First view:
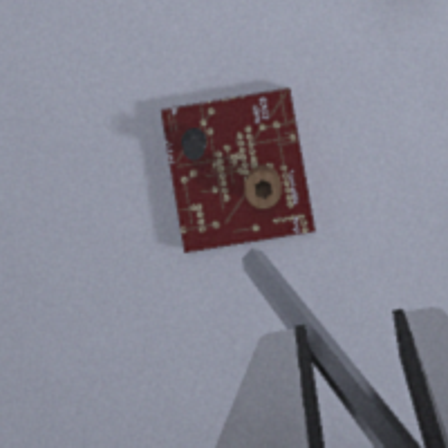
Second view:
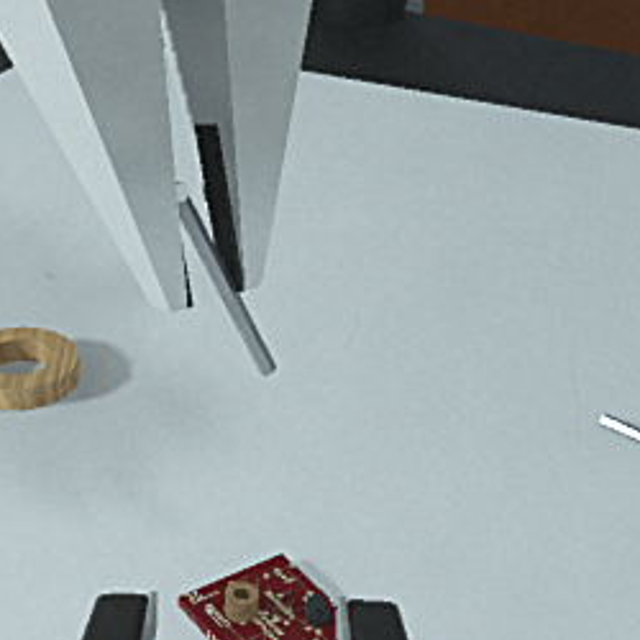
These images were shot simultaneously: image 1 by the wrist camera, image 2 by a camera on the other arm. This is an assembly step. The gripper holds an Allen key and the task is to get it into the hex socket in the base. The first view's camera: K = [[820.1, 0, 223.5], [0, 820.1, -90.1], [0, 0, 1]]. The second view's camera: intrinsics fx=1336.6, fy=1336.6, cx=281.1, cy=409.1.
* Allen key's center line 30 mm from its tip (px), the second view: [195, 228]
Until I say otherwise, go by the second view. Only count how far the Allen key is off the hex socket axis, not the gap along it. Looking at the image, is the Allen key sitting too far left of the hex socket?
No
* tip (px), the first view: [252, 259]
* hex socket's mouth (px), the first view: [262, 189]
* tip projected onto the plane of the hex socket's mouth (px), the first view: [256, 156]
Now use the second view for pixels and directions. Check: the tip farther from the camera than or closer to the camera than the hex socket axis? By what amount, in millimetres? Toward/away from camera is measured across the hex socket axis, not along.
closer, 5.1 mm
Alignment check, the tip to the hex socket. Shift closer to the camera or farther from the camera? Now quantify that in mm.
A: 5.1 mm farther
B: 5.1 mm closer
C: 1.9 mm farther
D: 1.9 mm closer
A
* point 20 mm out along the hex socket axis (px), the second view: [244, 514]
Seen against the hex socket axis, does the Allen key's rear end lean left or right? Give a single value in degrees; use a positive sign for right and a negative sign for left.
-25
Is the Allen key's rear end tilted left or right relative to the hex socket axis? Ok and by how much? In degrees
left, 25°
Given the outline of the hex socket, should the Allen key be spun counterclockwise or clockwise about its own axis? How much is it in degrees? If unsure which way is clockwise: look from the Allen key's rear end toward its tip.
Unclear from this view: somewhere between 14° clockwise and 18° counterclockwise. I'd look again from closer, or from another side.
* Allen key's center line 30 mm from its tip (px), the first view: [382, 427]
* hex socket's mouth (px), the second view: [242, 593]
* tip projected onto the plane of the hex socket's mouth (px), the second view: [260, 611]
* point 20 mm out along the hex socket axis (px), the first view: [262, 222]
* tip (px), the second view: [269, 371]
